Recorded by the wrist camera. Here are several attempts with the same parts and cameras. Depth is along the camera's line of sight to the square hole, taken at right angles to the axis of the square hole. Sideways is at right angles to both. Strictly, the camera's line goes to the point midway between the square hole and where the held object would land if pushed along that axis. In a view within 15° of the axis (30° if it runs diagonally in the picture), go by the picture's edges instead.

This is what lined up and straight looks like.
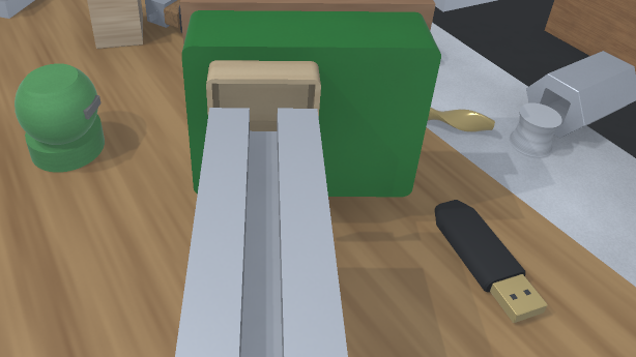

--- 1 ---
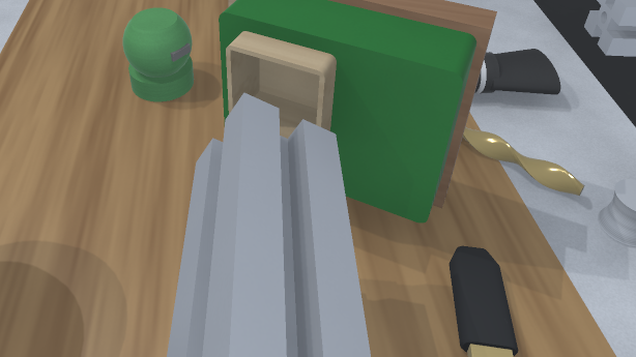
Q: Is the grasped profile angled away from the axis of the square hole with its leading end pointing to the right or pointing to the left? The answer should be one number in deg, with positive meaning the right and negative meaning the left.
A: -23

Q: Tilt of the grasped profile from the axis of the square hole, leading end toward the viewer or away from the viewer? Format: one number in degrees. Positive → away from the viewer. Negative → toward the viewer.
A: 14

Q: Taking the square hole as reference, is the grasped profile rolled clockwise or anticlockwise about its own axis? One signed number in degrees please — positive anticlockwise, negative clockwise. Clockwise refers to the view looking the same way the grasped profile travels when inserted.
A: -29

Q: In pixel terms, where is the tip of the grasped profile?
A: (264, 148)

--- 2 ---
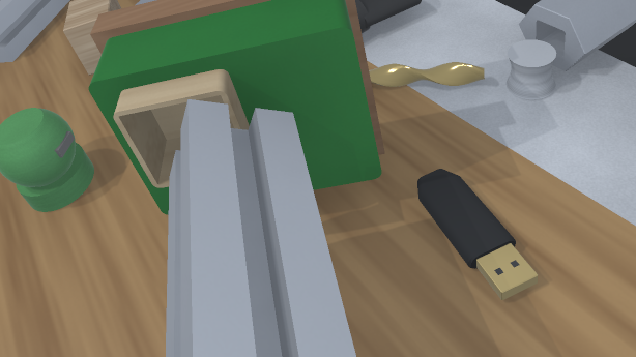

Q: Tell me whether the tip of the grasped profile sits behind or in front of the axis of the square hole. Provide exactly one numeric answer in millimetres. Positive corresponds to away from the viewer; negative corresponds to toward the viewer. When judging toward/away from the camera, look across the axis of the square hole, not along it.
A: -4

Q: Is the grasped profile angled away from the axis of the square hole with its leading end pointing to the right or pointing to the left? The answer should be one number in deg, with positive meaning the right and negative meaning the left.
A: -7

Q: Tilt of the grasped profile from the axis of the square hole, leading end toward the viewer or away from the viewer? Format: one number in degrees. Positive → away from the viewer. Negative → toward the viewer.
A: 3

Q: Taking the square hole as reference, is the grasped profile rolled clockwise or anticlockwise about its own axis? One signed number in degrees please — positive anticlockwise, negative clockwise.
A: -30

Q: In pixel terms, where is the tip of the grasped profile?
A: (229, 145)

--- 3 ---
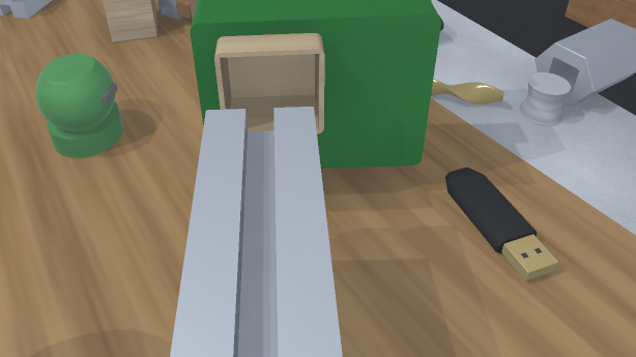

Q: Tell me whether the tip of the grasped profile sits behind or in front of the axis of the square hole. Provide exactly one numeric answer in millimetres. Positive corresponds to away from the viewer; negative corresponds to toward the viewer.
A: 3

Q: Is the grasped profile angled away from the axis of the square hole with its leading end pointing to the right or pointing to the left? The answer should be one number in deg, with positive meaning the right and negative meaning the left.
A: 0

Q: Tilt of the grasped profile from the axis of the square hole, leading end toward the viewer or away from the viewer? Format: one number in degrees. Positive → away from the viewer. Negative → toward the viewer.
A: 0

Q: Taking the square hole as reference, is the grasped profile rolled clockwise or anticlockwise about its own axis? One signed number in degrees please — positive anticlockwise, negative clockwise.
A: 0

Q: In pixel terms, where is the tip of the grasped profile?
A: (262, 148)

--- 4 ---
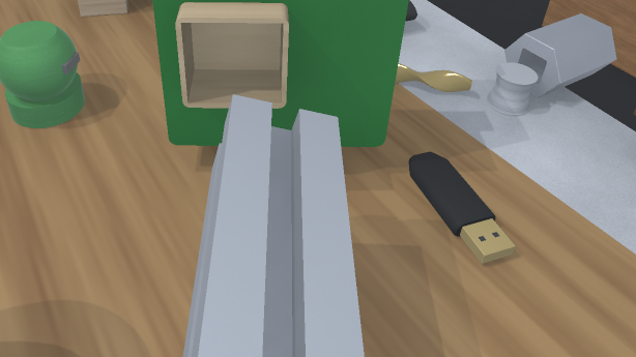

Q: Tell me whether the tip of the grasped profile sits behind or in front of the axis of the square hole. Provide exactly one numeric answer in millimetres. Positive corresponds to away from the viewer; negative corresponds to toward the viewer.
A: 12

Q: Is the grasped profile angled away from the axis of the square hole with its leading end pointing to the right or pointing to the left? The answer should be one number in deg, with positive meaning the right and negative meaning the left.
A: 2

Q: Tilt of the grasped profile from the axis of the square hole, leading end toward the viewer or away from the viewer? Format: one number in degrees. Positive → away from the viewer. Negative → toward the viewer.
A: -2

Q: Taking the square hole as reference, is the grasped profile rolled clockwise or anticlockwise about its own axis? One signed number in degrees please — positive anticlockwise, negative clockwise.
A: -14

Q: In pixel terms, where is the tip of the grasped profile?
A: (272, 144)

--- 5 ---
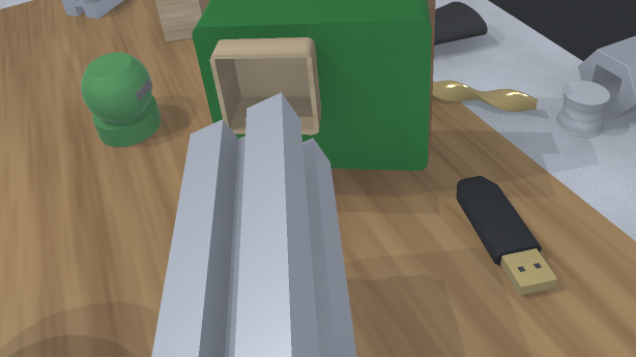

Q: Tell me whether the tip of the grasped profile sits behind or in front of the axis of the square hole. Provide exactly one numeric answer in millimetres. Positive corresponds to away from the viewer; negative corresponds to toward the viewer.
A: -4

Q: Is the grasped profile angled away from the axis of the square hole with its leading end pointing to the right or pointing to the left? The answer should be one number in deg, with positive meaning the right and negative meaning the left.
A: -9

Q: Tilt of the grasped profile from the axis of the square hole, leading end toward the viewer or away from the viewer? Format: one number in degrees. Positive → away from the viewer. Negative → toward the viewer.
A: 2

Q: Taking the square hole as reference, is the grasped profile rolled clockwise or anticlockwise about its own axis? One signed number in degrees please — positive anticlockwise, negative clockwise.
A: 22

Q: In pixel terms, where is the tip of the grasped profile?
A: (261, 148)

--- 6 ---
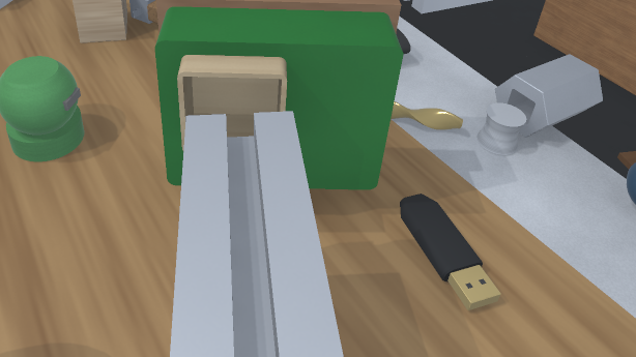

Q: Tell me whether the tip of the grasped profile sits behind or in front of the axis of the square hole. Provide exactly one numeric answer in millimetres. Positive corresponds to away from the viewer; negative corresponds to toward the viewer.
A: -1

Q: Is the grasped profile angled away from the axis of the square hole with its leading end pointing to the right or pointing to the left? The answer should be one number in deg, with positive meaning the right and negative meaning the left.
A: -5

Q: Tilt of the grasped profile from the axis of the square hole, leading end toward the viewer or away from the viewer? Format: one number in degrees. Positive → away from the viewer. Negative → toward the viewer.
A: 2

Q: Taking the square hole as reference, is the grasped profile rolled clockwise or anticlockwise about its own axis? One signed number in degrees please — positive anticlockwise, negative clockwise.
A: 1

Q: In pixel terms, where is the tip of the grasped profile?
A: (240, 154)

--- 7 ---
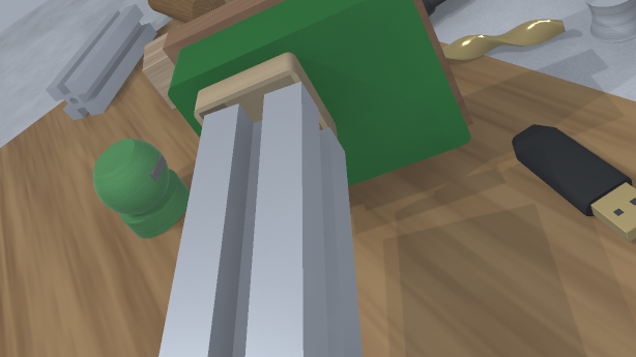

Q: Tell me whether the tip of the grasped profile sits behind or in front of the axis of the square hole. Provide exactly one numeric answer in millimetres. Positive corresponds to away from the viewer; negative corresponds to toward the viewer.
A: -5

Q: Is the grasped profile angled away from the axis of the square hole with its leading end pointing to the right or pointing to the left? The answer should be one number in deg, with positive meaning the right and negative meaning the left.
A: 2

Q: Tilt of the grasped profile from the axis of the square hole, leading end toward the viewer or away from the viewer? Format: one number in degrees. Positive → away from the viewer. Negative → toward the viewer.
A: -6

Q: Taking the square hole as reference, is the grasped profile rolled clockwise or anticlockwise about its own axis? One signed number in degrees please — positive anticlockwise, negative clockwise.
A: -1

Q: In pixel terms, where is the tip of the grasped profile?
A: (276, 134)
